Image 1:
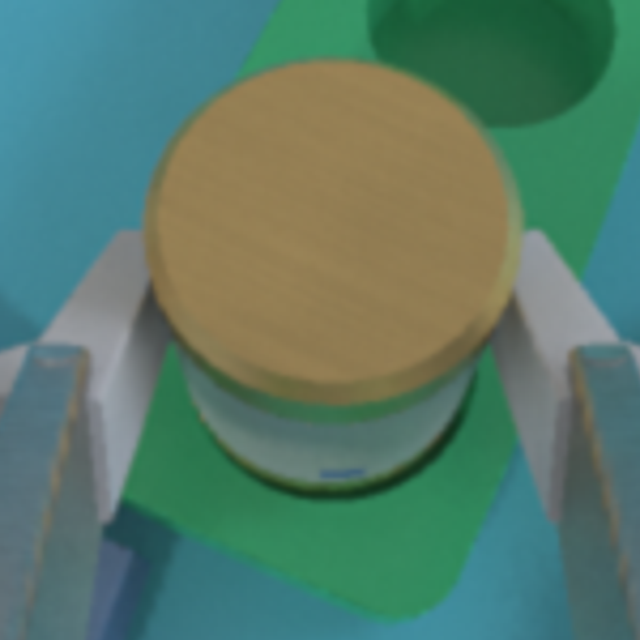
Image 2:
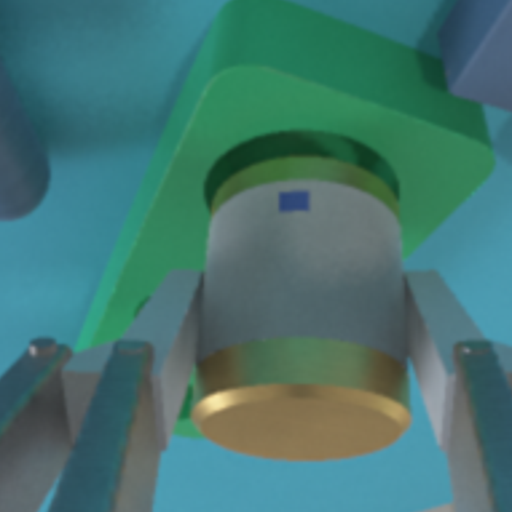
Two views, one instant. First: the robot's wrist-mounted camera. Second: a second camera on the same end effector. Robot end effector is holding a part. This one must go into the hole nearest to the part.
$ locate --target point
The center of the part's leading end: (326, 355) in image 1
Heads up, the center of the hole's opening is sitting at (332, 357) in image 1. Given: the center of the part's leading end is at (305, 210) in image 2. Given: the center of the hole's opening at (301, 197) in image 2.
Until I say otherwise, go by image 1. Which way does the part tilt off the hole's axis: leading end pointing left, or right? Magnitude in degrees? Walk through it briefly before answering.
Leading end at (326, 355)
50 mm back along its center line: (332, 229)
If it were straight, that would be at (324, 238)
The difference has a component of 8.1 px right
At about 8.52 px/mm, that's 8.1 / 8.52 = 1.0 mm
Its tail end leans asin(1.0 / 50) = 1° that way, so its leading end points left
=> 1° left
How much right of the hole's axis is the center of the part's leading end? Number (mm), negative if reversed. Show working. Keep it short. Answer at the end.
Leading end at (326, 355), hole at (332, 357)
Gap along the axis ≈ 4.7 mm
Pushed straight in, it lands at (326, 362)
Its miss has a component of 6.2 px left
Scale that way ≈ 6.18 px/mm
Offset = 6.2 / 6.18 = 1.0 mm
=> -1.0
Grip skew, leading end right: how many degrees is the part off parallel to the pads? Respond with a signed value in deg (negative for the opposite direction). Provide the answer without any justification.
-1
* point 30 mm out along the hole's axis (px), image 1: (332, 298)
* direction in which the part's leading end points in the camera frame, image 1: [-0.03, 0.44, 0.90]
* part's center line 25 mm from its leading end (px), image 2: (303, 302)
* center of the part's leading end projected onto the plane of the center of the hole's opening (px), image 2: (305, 195)
